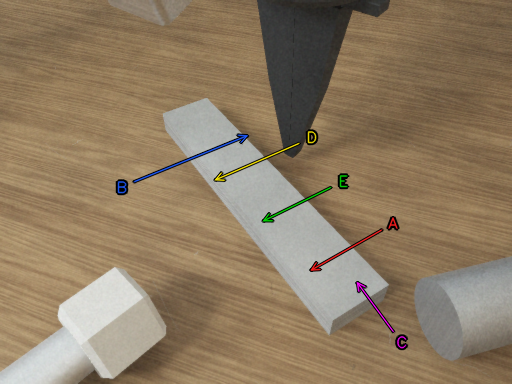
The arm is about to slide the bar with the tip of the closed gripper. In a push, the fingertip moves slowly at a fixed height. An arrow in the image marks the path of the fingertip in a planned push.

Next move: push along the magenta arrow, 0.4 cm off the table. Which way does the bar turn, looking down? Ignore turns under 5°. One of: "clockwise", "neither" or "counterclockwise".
neither
